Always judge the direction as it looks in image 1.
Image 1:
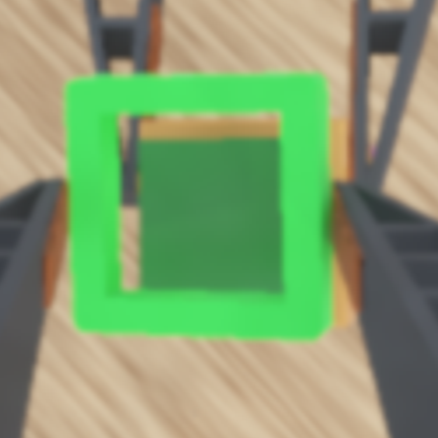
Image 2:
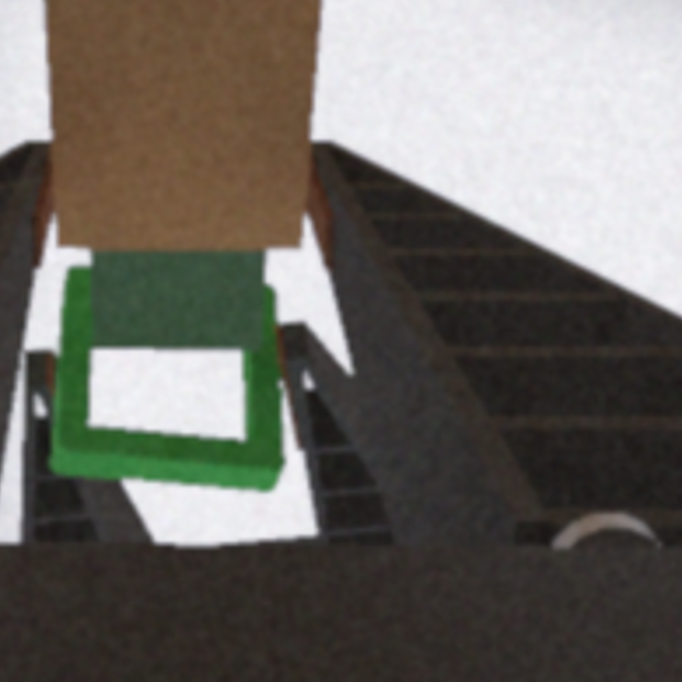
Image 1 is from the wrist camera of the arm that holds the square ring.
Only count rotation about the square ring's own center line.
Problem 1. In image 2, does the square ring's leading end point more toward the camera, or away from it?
toward
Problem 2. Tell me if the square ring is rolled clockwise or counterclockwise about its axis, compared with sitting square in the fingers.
counterclockwise
